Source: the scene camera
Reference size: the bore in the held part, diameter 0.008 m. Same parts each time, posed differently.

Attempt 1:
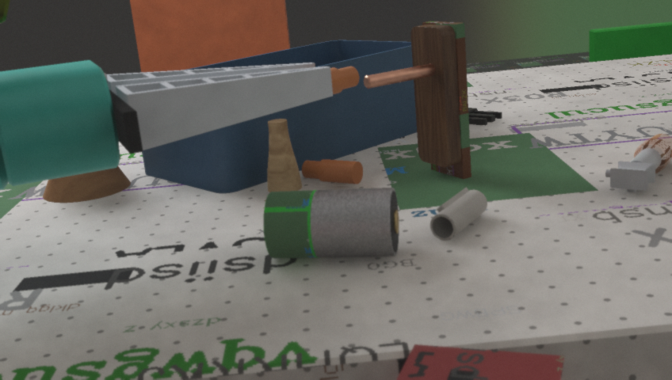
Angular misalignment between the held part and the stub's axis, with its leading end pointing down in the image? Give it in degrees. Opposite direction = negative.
-2
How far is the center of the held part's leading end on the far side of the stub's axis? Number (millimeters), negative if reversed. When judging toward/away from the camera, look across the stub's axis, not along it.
-0.7
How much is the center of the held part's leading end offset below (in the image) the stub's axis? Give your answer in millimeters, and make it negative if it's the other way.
-4.8

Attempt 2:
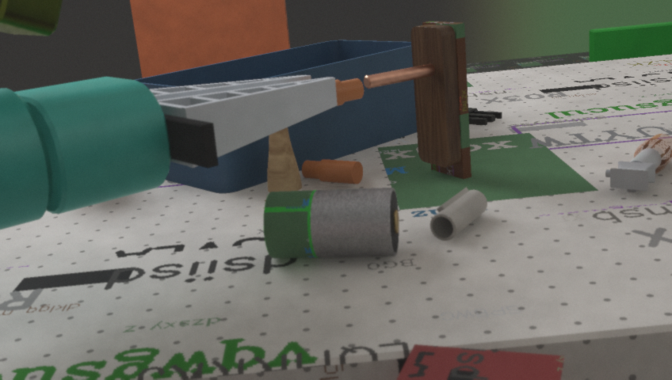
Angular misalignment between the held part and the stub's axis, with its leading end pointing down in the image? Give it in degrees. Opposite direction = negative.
0
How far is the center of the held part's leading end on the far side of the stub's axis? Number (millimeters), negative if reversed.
-1.6
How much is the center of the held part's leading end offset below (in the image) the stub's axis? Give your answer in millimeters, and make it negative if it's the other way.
2.6

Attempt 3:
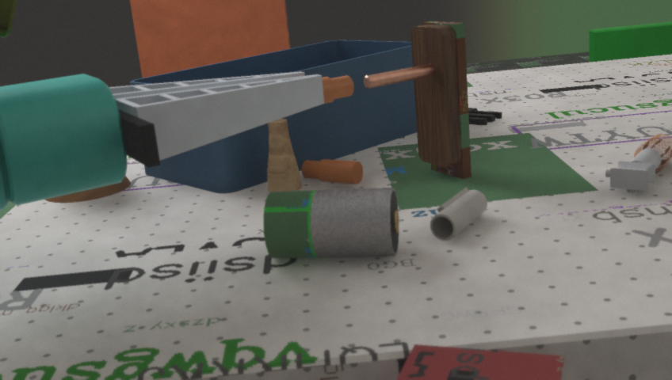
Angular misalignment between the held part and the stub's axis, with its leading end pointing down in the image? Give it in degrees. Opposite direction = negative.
0
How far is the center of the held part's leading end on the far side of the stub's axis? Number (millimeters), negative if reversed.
0.0
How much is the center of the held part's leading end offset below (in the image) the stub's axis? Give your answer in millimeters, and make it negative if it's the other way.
0.0

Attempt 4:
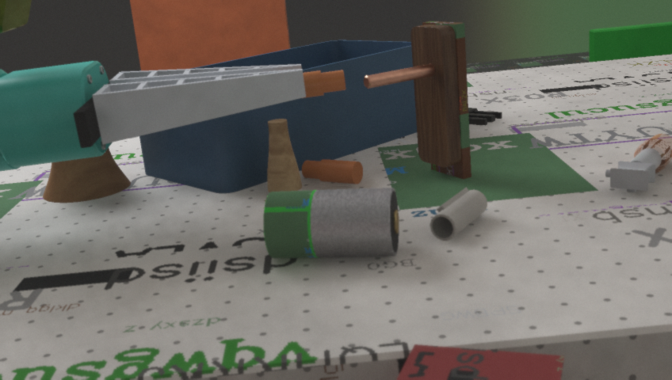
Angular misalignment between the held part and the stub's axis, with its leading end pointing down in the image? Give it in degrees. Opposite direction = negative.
3
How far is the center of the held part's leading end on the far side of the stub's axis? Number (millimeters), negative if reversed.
11.2
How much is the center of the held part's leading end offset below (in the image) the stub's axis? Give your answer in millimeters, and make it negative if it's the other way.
-3.7

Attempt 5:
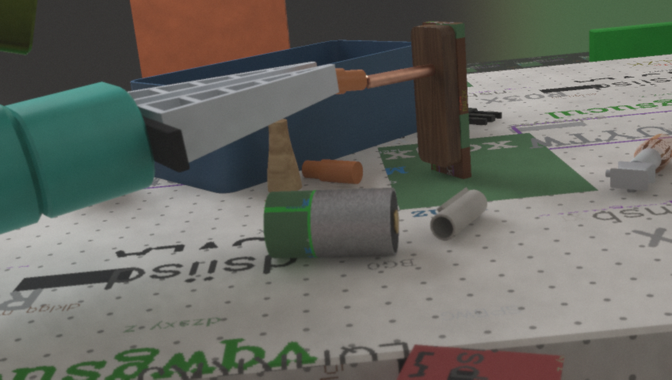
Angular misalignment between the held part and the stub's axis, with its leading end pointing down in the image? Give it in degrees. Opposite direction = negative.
6
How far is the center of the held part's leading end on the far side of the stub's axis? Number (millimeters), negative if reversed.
-0.2
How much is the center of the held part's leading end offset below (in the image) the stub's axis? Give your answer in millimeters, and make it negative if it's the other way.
-1.9

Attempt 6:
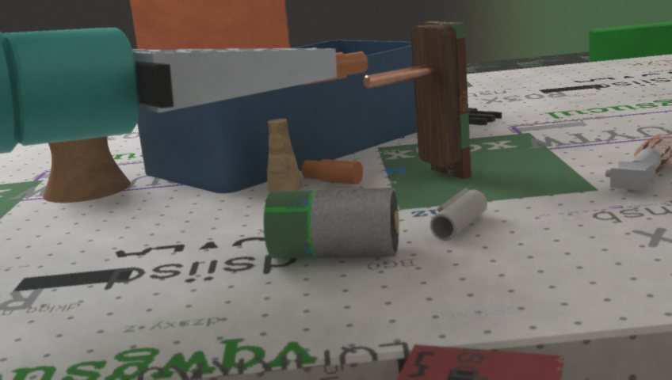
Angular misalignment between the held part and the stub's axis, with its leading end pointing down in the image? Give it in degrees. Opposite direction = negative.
1
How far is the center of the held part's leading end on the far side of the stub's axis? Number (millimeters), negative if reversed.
-3.5
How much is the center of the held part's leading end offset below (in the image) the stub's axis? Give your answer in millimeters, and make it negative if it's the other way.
-11.8

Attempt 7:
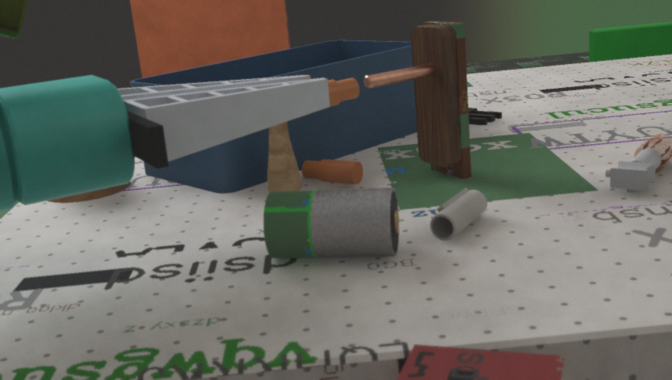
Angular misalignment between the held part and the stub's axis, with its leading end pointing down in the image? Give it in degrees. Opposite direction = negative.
-1
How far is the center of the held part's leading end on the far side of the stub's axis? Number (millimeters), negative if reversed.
0.4
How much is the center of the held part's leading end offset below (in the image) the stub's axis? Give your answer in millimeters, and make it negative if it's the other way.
1.8

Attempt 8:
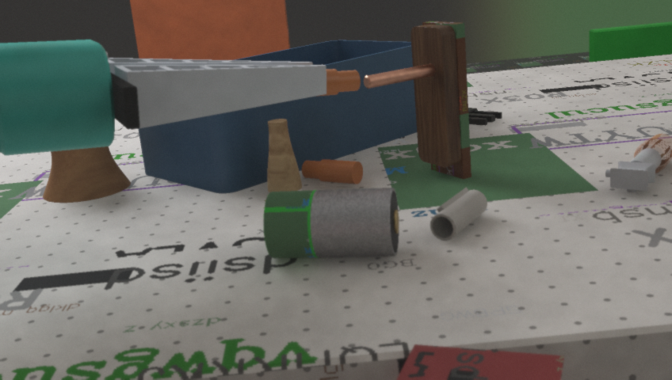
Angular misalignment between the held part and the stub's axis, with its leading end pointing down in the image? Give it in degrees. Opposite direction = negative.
6
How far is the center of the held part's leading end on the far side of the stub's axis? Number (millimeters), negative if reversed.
-2.4
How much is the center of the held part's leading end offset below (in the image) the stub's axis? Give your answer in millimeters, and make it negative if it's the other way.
-2.1
